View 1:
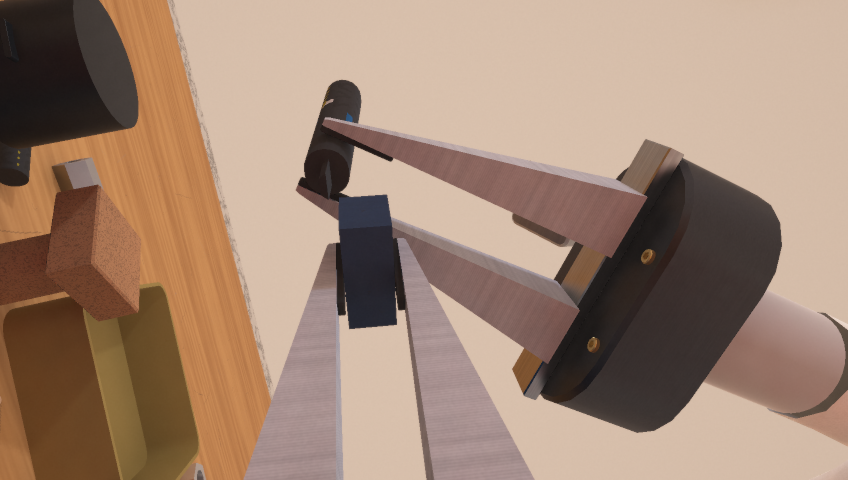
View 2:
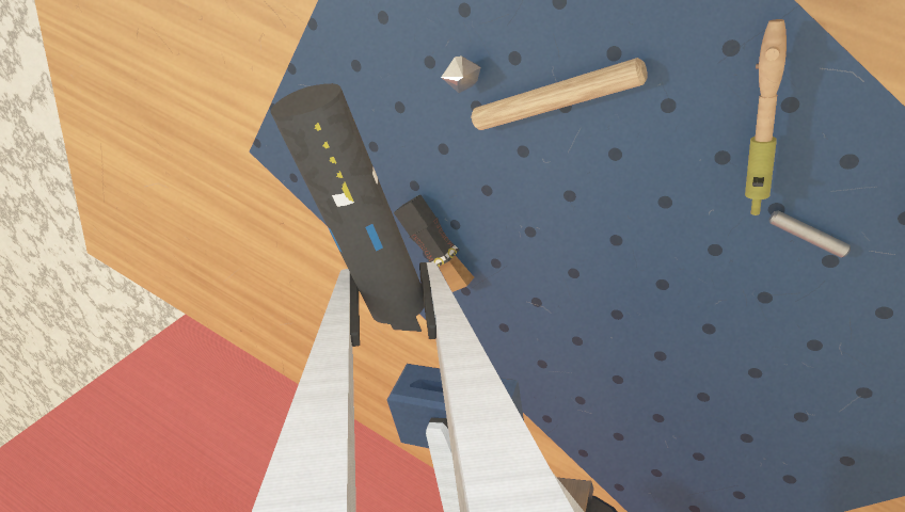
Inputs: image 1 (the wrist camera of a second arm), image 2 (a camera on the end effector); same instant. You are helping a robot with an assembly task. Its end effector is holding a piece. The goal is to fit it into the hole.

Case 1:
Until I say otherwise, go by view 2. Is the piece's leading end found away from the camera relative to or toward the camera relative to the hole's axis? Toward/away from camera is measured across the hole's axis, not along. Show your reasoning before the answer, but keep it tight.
View 2: leading end at (408, 327), hole at (428, 385)
View 1: leading end at (323, 187), hole at (367, 224)
Let g be the gap along the axis, d the offset away from view 2's camera, and s the offset to the right in view 2
s ≈ -1.1 mm
In view 2 it looks 16.7 mm out along the axis: 0.7 g + 0.72 d = 16.7
In view 1 it looks -12.1 mm across the axis (right is positive): -0.83 d - 0.56 s = -12.1
Solving: g = 8.1 mm, d = 15.3 mm
=> away

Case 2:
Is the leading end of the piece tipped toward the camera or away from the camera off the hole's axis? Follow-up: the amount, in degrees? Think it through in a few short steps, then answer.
If it were straight, the piece would be seen about 50° from end-on
It's seen about 48° from end-on
Its rear end leans 50 - 48 = 2° toward the camera, so its leading end points away from the camera
=> away, 2 deg

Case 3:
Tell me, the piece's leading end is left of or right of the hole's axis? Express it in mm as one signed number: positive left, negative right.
1.1

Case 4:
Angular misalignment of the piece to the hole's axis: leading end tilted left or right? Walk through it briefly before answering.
Leading end at (408, 327)
50 mm back along its center line: (342, 180)
If it were straight, that would be at (364, 169)
The difference has a component of 24.6 px left
At about 4.32 px/mm, that's 24.6 / 4.32 = 5.7 mm
Its rear end leans asin(5.7 / 50) = 7° that way, so its leading end points right
=> right
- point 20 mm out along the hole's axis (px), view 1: (365, 195)
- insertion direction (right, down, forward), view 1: [0.12, 0.51, -0.85]
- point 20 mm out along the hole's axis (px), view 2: (413, 329)
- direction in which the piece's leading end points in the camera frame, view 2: [0.27, 0.75, 0.60]
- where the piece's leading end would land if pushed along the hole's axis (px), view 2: (414, 349)
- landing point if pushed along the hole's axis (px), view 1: (322, 199)

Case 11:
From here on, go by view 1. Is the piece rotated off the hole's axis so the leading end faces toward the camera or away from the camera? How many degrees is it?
away, 5 deg

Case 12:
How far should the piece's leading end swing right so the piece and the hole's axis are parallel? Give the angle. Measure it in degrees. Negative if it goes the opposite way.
5

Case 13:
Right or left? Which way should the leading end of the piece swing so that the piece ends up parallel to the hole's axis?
right
